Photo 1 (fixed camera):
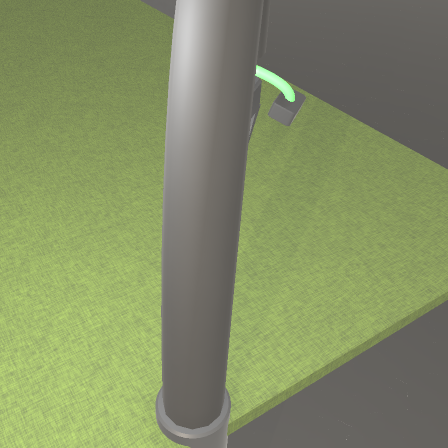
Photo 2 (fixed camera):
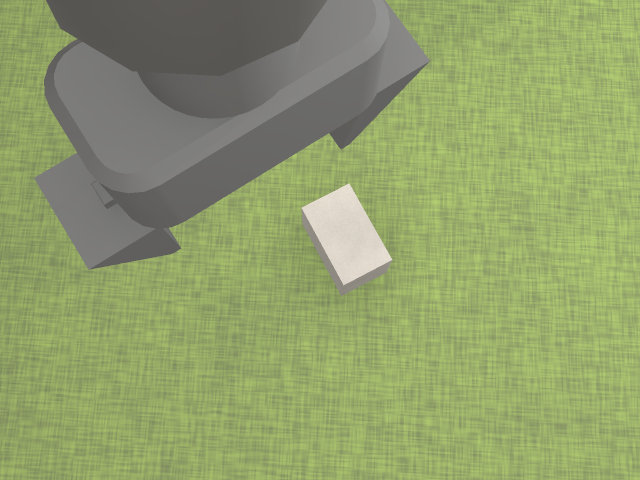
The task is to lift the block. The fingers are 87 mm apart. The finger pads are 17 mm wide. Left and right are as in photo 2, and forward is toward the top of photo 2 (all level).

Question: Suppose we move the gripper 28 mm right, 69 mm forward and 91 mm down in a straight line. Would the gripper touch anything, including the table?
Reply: No.
